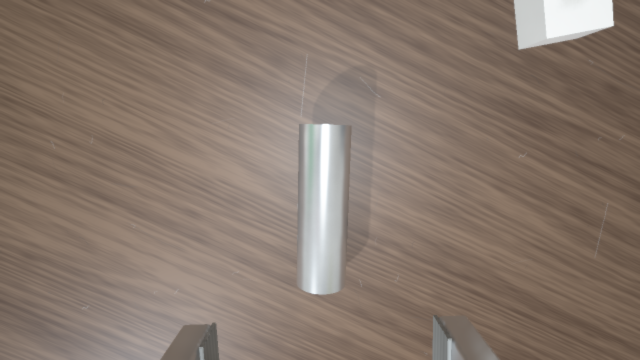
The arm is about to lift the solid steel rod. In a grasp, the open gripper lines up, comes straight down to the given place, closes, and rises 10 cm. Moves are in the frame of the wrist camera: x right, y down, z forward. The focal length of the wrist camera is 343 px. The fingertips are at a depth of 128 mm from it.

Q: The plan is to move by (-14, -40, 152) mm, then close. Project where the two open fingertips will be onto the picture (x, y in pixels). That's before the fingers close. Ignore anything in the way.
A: (256, 206) and (354, 203)

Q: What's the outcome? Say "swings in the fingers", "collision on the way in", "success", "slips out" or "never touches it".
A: success

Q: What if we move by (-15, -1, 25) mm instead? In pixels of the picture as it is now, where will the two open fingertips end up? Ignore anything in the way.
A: (202, 315) and (381, 309)

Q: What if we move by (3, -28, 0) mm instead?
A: (226, 270) and (440, 263)

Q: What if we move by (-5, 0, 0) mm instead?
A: (204, 345) and (418, 338)

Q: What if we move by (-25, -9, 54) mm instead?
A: (201, 278) and (351, 273)

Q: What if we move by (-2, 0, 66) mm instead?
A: (249, 289) and (390, 284)

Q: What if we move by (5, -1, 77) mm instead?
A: (264, 281) and (398, 277)
